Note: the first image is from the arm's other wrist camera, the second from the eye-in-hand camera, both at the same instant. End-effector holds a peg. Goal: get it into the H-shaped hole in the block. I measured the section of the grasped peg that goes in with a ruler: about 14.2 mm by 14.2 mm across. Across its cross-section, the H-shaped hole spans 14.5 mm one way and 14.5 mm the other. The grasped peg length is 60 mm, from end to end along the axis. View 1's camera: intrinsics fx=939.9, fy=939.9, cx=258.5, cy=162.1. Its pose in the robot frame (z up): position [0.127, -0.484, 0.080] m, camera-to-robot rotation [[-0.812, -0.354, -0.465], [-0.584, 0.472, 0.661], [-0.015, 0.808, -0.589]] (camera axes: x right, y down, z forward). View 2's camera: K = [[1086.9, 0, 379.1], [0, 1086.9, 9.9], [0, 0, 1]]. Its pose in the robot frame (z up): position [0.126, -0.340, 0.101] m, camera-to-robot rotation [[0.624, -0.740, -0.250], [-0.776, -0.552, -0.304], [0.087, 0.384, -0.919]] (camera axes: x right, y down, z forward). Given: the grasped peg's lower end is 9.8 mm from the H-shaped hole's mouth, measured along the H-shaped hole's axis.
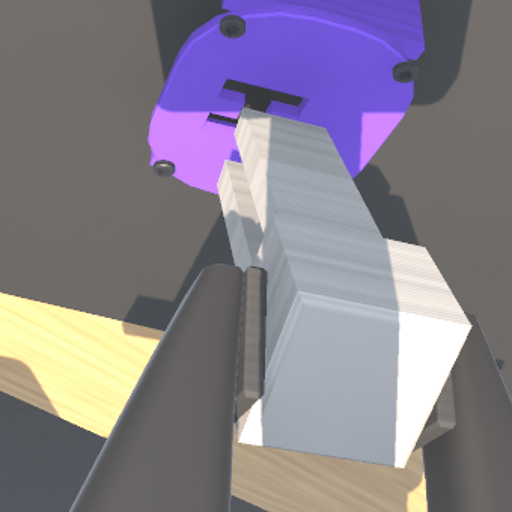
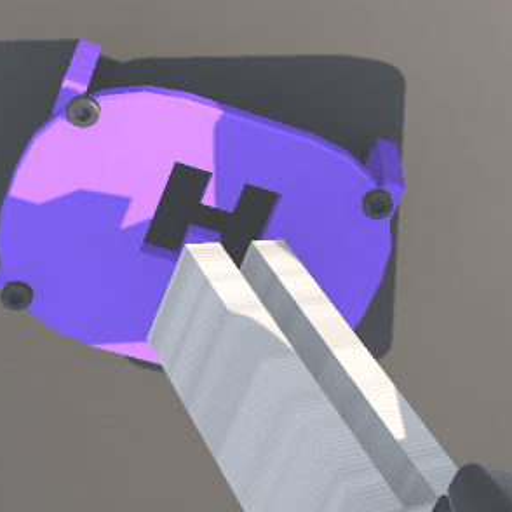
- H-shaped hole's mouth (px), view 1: [254, 114]
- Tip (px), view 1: [271, 156]
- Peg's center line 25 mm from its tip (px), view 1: [298, 231]
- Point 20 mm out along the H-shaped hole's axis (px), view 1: [251, 213]
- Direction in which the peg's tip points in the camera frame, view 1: [-0.14, -0.42, 0.90]
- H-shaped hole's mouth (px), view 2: [210, 223]
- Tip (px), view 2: [216, 288]
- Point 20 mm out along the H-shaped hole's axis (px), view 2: [200, 322]
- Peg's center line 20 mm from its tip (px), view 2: [294, 407]
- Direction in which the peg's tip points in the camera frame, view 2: [-0.54, -0.48, 0.69]
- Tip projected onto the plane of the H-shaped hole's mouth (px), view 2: [219, 242]
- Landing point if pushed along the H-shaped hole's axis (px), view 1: [271, 110]
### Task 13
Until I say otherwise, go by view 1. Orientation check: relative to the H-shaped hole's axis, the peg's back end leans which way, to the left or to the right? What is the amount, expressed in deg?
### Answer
8.6° right
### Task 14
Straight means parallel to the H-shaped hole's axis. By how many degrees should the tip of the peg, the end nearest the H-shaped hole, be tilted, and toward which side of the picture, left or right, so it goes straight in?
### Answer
8.6° to the right
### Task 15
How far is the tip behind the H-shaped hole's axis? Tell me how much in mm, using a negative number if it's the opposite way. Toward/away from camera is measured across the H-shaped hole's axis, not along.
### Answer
-1.2
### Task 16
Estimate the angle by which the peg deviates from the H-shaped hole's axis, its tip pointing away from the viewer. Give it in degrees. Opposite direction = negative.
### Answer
28.7
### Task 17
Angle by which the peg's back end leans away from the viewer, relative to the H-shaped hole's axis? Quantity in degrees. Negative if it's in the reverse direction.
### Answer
-28.7
